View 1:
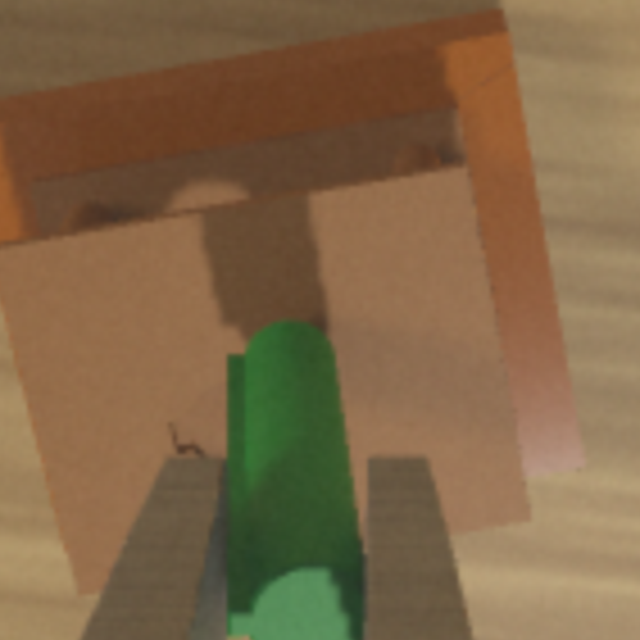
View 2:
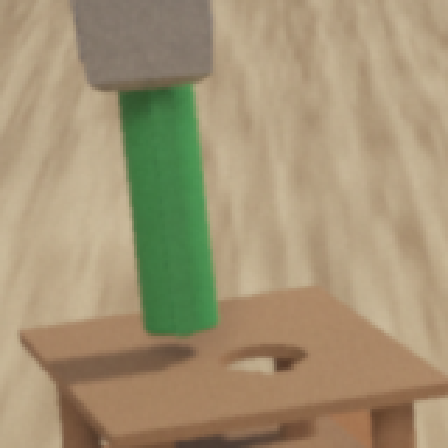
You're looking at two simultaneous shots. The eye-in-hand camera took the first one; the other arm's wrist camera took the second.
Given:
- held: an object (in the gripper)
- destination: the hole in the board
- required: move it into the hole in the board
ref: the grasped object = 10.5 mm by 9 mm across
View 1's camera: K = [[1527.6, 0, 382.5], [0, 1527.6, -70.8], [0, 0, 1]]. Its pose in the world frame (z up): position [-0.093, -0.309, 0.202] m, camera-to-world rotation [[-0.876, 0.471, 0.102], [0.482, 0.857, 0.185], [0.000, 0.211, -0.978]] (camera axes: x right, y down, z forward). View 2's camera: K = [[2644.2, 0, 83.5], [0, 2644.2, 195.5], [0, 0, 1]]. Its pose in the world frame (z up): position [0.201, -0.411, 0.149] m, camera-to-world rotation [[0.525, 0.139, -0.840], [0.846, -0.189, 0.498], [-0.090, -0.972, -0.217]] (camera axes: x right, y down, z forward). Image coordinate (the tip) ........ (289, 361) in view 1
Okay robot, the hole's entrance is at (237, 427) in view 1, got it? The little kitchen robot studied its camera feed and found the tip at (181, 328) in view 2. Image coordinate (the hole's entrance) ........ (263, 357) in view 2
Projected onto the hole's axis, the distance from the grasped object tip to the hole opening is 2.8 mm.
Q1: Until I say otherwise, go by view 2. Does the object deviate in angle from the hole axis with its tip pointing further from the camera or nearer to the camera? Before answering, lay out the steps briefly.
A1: Tip at (181, 328)
20 mm back along its center line: (163, 159)
If it were straight, that would be at (167, 161)
The difference has a component of 3.5 px further from the camera
At about 1.79 px/mm, that's 3.5 / 1.79 = 2.0 mm
Its rear end leans asin(2.0 / 20) = 6° that way, so its tip points nearer to the camera
So: nearer
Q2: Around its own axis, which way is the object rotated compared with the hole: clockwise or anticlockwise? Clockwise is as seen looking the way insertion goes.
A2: clockwise
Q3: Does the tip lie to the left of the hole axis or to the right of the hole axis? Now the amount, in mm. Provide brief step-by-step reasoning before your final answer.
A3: Tip at (181, 328), hole at (263, 357)
Gap along the axis ≈ 2.8 mm
Pushed straight in, it lands at (183, 352)
Its miss has a component of 78.6 px to the left
Scale that way ≈ 8.64 px/mm
Offset = 78.6 / 8.64 = 9.1 mm
So: left, 9.1 mm
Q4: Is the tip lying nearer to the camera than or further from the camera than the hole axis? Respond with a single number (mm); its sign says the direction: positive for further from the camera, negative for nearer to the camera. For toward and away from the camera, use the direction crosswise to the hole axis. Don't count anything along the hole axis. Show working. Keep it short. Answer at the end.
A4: View 2: tip at (181, 328), hole at (263, 357)
View 1: tip at (289, 361), hole at (237, 427)
Let g be the gap along the axis, d the offset away from view 2's camera, and s the offset to the right in view 2
s ≈ -9.1 mm
In view 2 it looks 4.0 mm out along the axis: 0.96 g + 0.28 d = 4.0
In view 1 it looks 3.8 mm across the axis (right is positive): 1.0 d + 0.1 s = 3.8
Solving: g = 2.8 mm, d = 4.7 mm
So: 4.7
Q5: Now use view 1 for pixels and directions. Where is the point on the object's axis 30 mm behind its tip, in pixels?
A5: (303, 542)
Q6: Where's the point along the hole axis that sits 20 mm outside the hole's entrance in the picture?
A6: (215, 549)
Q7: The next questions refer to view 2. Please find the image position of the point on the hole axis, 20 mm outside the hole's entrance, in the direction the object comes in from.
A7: (249, 188)
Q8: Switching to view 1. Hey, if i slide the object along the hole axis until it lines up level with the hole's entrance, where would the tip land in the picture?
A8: (290, 347)
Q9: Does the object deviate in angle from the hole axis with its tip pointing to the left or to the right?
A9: left
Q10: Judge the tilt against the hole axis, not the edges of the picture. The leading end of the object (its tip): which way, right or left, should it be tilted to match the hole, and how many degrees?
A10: Right, 5°
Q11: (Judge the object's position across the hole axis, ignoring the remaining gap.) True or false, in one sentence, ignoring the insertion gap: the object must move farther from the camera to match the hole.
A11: True, it must move farther from the camera.
